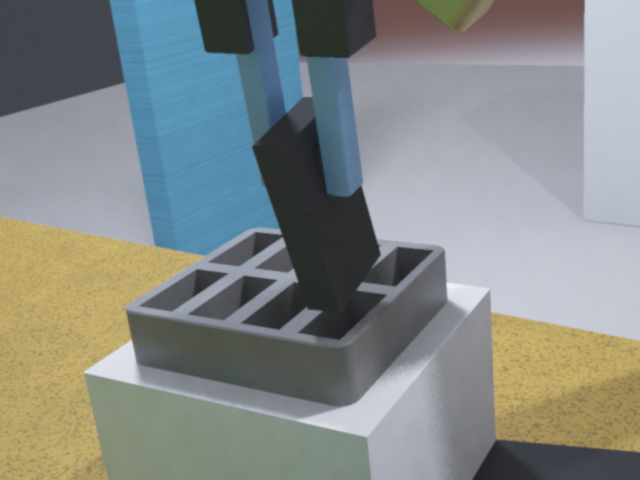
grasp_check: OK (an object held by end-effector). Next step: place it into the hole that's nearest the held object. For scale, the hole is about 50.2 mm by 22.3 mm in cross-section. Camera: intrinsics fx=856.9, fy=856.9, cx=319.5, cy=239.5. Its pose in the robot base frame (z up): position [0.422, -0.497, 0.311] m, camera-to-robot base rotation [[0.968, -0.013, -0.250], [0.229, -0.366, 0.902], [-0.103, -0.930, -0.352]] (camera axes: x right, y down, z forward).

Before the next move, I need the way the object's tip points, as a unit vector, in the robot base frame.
[0.12, 0.21, -0.97]
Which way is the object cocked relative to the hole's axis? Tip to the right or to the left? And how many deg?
Right, 10°
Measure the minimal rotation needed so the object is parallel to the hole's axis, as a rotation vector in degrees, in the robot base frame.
[-12, 7, 0]
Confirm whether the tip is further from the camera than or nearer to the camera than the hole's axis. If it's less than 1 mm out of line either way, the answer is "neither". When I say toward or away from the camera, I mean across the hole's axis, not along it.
Further
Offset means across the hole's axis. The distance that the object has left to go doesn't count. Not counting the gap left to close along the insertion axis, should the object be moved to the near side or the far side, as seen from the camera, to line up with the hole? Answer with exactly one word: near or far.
near
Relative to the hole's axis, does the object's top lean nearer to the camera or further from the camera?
Nearer
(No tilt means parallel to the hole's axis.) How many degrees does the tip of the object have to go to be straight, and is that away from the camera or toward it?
10°, toward the camera
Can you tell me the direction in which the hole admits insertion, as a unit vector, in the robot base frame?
[0.00, 0.00, -1.00]
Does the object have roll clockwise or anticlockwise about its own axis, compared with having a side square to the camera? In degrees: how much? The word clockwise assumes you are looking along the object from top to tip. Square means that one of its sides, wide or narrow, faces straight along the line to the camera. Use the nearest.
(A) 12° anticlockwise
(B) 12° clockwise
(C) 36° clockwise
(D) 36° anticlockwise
C
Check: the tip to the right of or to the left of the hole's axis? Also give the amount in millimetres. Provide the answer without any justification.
Right, 2 mm
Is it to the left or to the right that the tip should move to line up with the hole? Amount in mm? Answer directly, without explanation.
Left, 2 mm
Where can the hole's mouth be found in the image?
[344, 313]
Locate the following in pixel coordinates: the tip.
[345, 282]
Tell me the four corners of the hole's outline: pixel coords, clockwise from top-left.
[297, 332], [347, 289], [387, 294], [339, 340]
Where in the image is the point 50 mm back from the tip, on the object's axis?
[317, 192]
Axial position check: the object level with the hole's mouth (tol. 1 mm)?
No
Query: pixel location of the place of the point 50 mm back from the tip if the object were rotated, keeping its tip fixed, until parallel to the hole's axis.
[335, 181]
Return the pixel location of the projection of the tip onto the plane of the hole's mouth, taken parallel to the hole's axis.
[348, 309]
